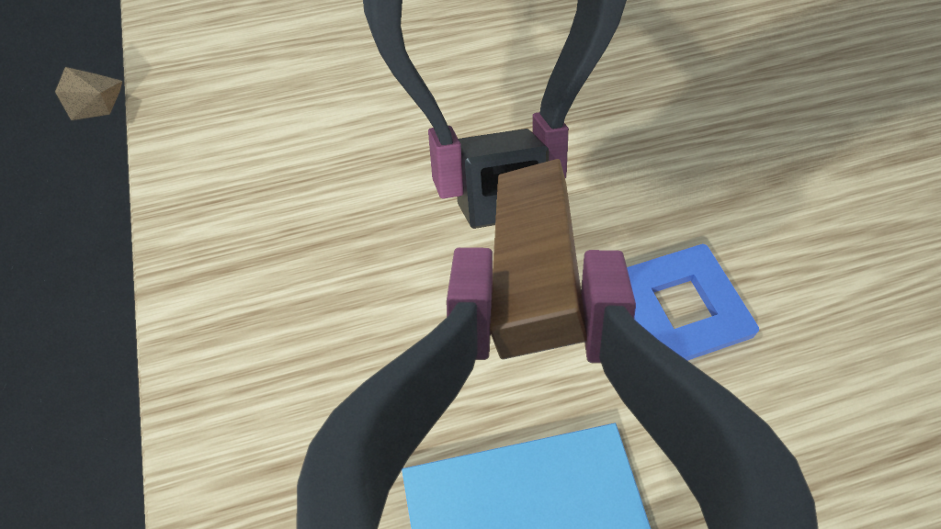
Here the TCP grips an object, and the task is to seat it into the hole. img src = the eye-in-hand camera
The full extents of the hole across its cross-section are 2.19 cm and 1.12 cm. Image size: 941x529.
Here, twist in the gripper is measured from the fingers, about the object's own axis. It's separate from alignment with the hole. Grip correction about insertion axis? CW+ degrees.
+17°

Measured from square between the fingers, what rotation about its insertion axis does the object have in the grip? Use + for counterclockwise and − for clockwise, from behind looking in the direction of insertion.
17°

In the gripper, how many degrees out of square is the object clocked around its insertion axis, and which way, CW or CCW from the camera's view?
17° CCW

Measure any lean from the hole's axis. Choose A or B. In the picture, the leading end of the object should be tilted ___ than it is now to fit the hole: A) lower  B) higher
A

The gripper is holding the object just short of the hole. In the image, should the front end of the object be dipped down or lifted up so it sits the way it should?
down

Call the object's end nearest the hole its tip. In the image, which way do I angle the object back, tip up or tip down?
Tip down

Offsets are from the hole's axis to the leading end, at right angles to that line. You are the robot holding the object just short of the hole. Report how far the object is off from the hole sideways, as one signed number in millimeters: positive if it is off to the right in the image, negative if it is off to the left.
-1.5 mm

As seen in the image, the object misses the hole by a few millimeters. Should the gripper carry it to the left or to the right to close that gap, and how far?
To the right, 1.5 mm

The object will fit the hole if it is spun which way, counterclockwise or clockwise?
clockwise

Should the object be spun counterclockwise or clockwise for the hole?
Clockwise

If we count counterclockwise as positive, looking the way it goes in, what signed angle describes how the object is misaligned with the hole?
14°

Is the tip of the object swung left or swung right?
It's swung right.

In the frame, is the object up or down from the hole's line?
It's up from the line in the frame.
